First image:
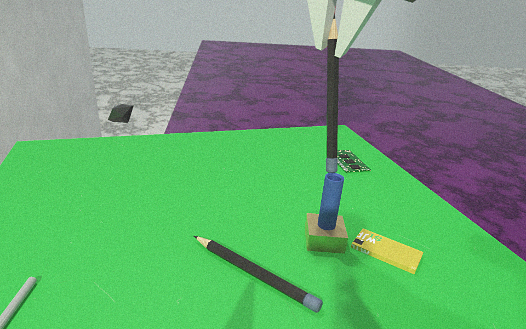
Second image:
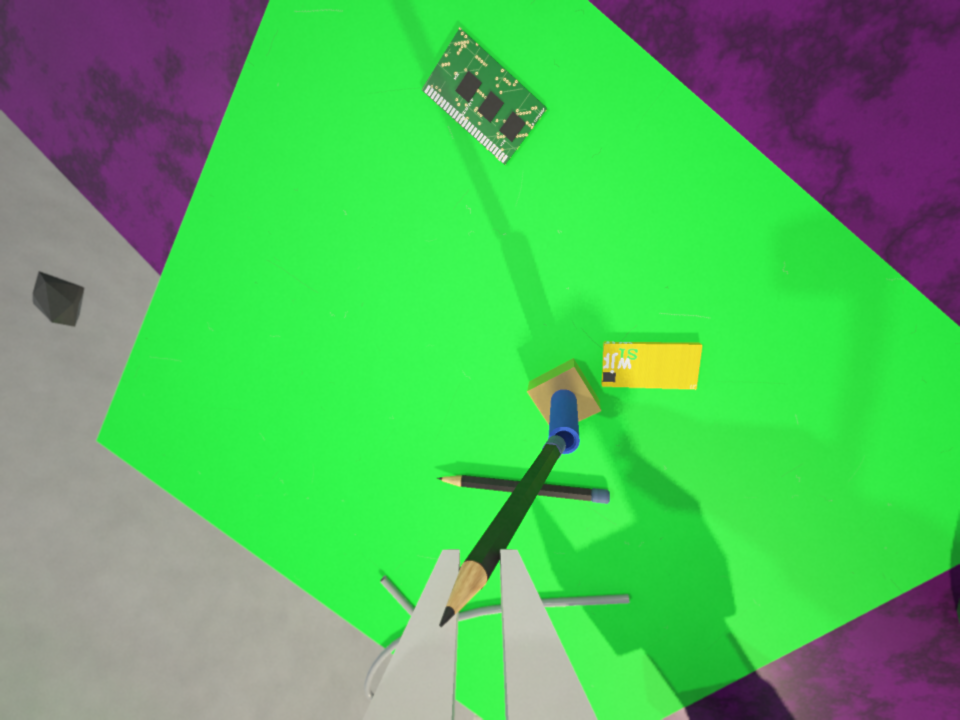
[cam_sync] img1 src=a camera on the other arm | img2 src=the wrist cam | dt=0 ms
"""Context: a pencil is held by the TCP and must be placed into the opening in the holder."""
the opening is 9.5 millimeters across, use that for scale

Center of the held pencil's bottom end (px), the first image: (331, 172)
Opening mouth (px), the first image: (334, 177)
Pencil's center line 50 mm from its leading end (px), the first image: (332, 104)
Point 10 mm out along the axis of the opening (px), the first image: (336, 165)
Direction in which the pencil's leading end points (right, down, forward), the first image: [0.03, 0.98, 0.22]
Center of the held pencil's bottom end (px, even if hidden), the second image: (556, 443)
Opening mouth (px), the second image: (563, 440)
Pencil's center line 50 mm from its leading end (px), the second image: (524, 494)
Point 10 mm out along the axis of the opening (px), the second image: (563, 452)
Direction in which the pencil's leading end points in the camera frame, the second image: [0.39, -0.17, 0.91]
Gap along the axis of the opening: 3 mm
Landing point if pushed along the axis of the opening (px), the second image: (556, 439)
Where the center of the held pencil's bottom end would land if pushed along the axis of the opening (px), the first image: (330, 175)
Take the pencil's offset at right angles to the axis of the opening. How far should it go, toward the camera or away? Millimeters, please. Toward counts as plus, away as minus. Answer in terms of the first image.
+1 mm
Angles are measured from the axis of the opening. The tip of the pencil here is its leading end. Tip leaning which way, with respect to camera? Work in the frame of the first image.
Toward the camera.
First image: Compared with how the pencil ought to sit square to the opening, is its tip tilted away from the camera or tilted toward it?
Toward it
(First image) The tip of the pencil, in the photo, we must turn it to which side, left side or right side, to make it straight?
left
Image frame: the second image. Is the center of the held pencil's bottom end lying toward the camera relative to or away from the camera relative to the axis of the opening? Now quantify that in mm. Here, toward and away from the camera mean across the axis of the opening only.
0 mm
